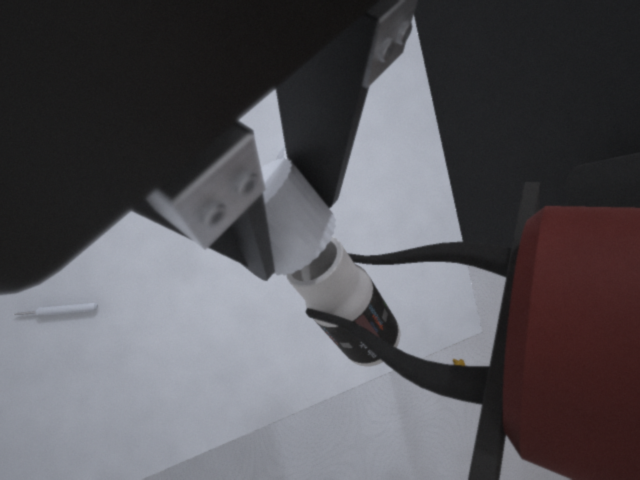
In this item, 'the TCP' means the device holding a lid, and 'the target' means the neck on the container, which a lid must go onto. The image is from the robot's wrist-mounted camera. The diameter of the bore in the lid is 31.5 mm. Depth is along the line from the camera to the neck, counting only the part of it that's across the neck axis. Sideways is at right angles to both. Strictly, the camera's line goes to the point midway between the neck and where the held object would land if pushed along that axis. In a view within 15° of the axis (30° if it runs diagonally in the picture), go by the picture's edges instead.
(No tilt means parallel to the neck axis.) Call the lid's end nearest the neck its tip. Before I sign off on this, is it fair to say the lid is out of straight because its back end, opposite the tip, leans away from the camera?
Yes

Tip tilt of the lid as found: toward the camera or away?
As found, the tip is tilted 5° toward the camera.

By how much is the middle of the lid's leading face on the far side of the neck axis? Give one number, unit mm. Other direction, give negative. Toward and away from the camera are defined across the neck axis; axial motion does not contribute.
-5.1

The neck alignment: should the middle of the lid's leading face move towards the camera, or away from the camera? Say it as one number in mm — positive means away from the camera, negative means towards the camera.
5.1

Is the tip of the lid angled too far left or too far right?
Too far right

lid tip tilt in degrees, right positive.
6

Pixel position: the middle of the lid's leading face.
(300, 240)

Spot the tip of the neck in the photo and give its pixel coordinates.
(313, 259)

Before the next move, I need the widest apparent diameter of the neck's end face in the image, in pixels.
62 px

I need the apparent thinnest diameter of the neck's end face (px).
39 px

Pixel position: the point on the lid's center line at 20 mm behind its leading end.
(270, 208)

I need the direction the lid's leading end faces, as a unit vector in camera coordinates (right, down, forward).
[0.56, 0.65, 0.51]

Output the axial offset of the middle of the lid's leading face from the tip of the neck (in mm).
16.7 mm

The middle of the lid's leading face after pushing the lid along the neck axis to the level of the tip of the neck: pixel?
(318, 264)
